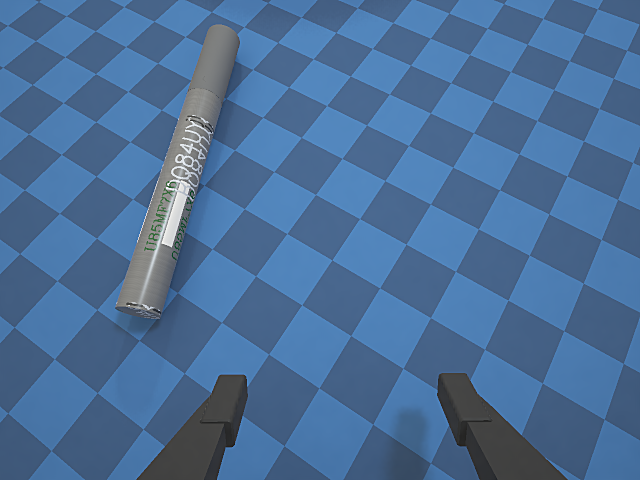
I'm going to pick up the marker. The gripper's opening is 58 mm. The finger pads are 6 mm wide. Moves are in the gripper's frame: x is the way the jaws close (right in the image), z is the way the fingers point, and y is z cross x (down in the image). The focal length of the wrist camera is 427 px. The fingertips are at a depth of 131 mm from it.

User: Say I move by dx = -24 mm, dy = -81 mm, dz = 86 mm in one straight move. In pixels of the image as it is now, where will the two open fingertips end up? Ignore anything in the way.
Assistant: [216, 114] and [345, 112]

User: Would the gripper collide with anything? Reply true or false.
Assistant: true
